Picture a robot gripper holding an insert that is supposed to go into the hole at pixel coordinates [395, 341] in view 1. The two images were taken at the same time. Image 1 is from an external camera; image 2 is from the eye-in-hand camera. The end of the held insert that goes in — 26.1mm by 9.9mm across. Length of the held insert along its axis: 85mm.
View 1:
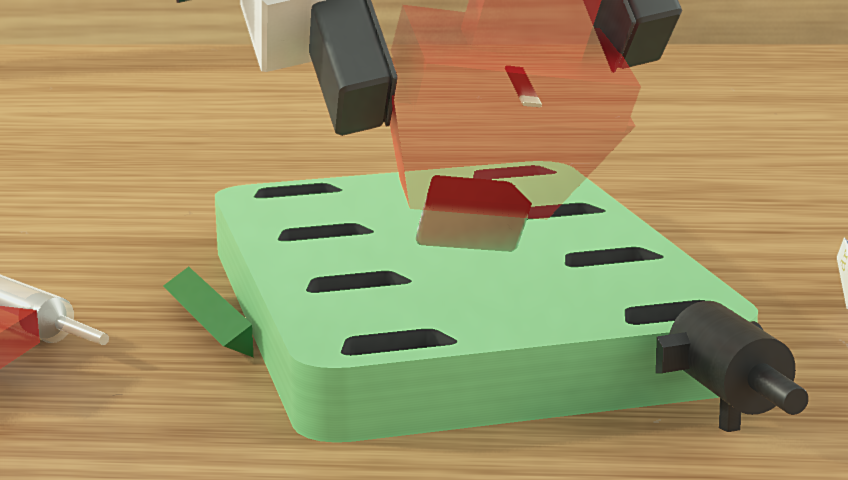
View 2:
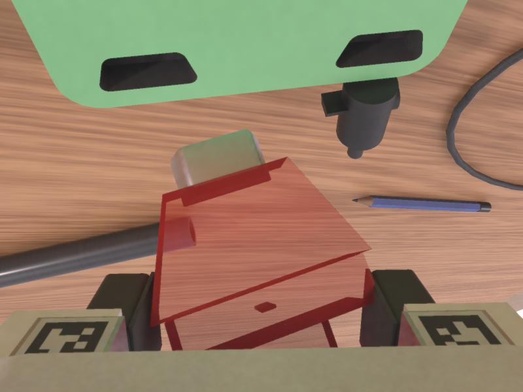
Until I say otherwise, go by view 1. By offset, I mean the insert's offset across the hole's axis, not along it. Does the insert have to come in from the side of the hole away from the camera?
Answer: Yes
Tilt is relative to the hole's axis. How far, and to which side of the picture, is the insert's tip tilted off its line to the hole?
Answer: 14° to the left
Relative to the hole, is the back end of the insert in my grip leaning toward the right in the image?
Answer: Yes
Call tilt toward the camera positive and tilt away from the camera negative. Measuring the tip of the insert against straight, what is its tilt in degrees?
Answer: -16°
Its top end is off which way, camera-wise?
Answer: Toward the camera.
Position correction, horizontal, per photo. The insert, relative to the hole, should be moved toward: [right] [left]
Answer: Left
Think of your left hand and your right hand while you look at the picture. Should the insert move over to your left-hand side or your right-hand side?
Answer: It should move over to the left-hand side.
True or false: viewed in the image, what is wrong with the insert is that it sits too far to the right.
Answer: True
